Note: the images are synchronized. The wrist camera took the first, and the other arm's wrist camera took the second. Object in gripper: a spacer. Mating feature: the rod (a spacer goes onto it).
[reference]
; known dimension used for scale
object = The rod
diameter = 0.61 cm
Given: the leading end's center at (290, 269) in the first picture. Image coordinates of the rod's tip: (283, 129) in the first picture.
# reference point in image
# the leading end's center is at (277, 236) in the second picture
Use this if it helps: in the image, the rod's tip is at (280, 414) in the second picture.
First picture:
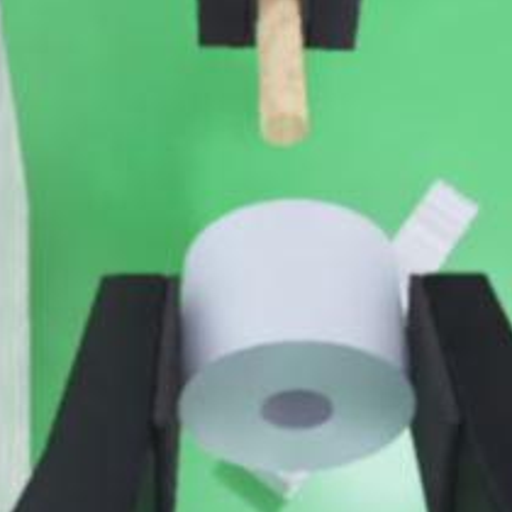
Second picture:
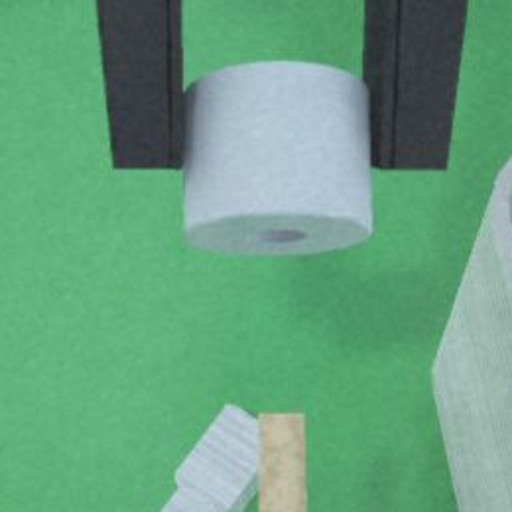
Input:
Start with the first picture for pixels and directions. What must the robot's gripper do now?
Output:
It's lined up and straight, so slide it straight on.
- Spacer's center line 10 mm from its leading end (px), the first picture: (293, 341)
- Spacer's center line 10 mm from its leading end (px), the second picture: (276, 162)
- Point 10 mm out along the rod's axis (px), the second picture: (279, 337)
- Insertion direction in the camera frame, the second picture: [0.02, 1.00, -0.07]
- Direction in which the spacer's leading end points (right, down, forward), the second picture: [0.02, 1.00, -0.07]
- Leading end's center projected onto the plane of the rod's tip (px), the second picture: (280, 414)
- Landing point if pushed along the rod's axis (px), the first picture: (283, 129)

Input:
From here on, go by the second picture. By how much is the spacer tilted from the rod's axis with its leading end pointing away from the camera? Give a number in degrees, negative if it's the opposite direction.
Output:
0.0
